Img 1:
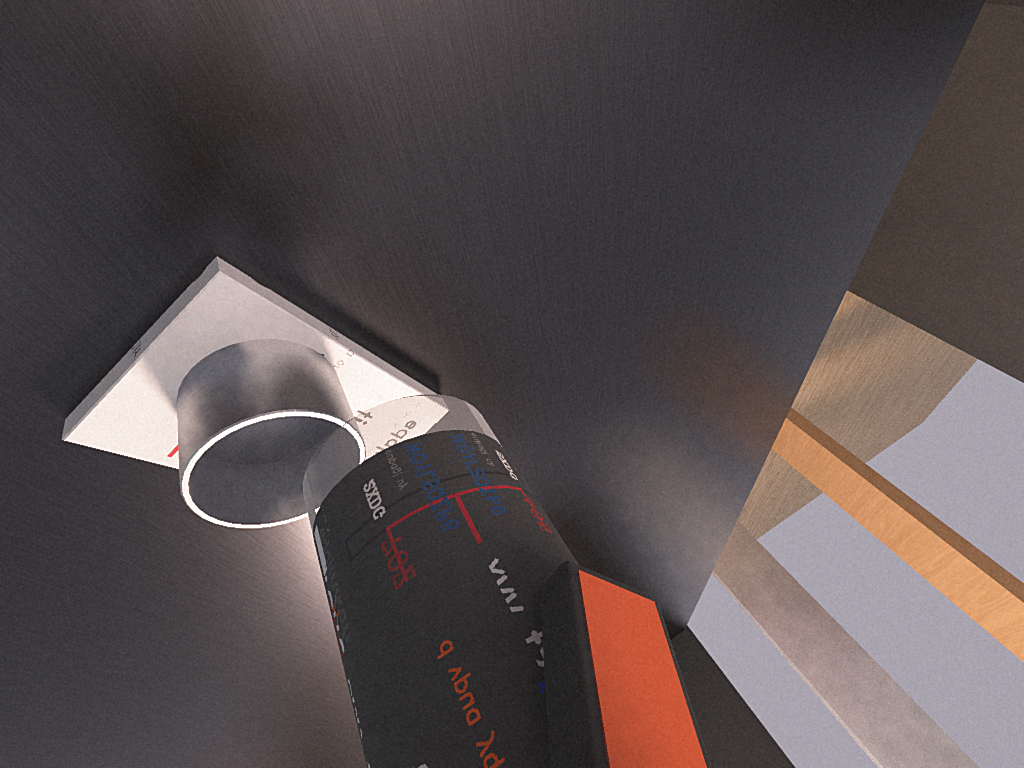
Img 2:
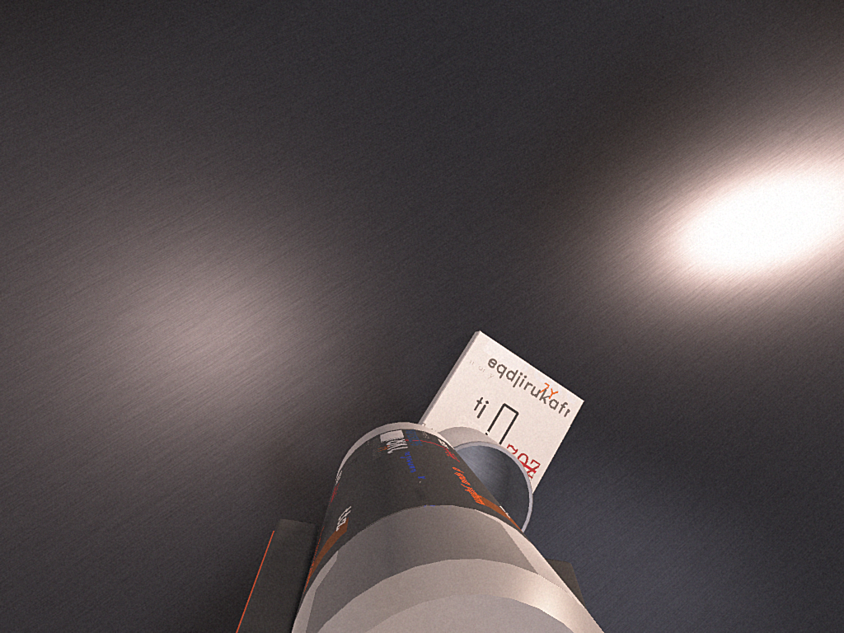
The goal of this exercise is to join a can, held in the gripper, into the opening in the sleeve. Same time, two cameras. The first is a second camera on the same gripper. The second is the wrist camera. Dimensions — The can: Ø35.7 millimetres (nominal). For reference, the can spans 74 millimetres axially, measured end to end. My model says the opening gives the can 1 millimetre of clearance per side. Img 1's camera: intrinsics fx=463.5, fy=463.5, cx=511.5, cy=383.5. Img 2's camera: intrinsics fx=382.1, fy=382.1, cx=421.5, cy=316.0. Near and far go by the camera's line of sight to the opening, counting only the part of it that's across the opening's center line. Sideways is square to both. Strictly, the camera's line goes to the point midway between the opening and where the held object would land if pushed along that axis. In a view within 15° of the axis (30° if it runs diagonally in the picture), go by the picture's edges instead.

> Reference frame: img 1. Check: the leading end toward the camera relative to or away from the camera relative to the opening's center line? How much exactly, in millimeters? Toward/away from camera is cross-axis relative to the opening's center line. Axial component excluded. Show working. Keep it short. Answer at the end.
Img 1: leading end at (400, 459), opening at (282, 473)
Img 2: leading end at (400, 486), opening at (478, 500)
Let g be the gap along the axis, d the offset away from img 1's camera, and s the offset to the right in img 1
s ≈ 23.3 mm
In img 1 it looks 3.0 mm out along the axis: 0.75 g + 0.65 d - 0.08 s = 3.0
In img 2 it looks -14.9 mm across the axis (right is positive): 0.95 d + 0.3 s = -14.9
Solving: g = 26.5 mm, d = -23.0 mm
=> 23.0 mm toward

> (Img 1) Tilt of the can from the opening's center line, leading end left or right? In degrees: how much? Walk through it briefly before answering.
Leading end at (400, 459)
30 mm back along its center line: (461, 599)
If it were straight, that would be at (463, 599)
The difference has a component of 2.5 px left
At about 6.71 px/mm, that's 2.5 / 6.71 = 0.4 mm
Its tail end leans asin(0.4 / 30) = 1° that way, so its leading end points right
=> 1° right

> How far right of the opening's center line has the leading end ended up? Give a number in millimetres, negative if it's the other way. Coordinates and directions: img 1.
23.3
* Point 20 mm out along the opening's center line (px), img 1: (297, 541)
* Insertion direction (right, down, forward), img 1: [-0.48, -0.62, 0.63]
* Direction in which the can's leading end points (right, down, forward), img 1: [-0.47, -0.62, 0.63]
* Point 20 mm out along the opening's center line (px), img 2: (496, 525)
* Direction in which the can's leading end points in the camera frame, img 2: [-0.13, 0.09, 0.99]
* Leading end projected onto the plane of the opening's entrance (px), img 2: (395, 460)
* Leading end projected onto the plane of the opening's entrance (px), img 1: (362, 376)
